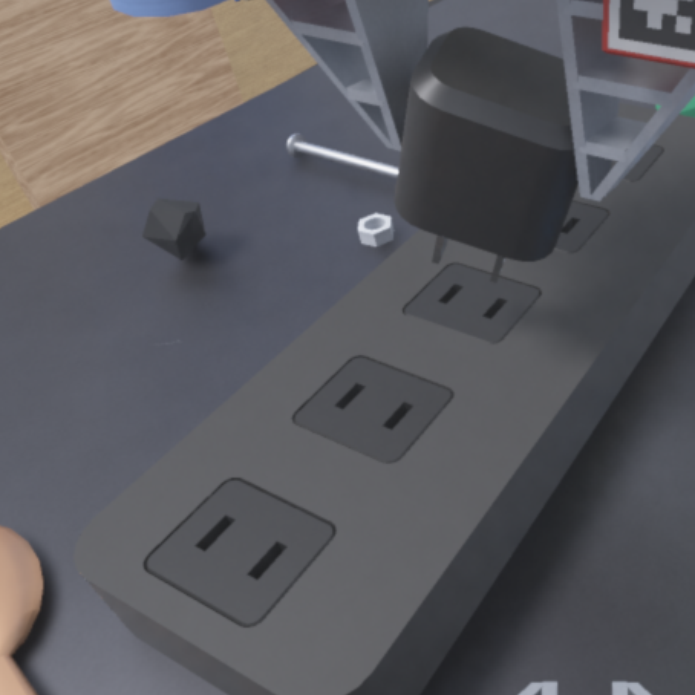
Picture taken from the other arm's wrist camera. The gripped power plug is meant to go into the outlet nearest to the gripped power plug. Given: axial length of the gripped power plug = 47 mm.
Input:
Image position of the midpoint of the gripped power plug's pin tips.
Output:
(467,264)
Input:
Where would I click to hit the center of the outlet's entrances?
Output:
(472,300)
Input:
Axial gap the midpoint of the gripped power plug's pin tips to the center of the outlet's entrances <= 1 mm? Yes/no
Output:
No
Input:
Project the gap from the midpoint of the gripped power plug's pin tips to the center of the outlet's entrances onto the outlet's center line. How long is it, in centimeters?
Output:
1.89 cm
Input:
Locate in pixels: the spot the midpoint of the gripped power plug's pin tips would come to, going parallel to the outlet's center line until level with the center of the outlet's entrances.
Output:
(479,329)
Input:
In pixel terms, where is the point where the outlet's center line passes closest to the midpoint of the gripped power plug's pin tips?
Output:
(461,236)
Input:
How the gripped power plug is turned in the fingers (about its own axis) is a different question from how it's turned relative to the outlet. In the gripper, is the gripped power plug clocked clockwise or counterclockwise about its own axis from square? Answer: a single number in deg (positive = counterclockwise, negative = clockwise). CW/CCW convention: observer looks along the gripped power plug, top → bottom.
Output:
+19
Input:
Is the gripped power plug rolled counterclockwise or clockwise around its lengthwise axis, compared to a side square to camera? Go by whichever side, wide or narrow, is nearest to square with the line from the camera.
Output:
Clockwise
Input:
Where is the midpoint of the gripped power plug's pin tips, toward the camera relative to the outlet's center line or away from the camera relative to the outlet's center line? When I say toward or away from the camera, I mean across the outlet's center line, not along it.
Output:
Toward
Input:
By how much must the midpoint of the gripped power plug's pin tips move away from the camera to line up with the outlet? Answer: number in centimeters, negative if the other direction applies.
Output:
+1.06
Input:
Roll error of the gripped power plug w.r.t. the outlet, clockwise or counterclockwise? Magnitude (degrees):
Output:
Counterclockwise, 19 degrees
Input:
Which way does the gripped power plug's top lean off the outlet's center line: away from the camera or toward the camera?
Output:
Toward
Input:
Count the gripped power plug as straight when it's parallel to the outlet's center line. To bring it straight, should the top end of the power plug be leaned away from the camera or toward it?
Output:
Lean it 12 degrees away from the camera.
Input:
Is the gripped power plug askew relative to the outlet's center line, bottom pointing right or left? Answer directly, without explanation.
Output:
Left
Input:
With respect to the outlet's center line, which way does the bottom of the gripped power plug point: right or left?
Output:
Left
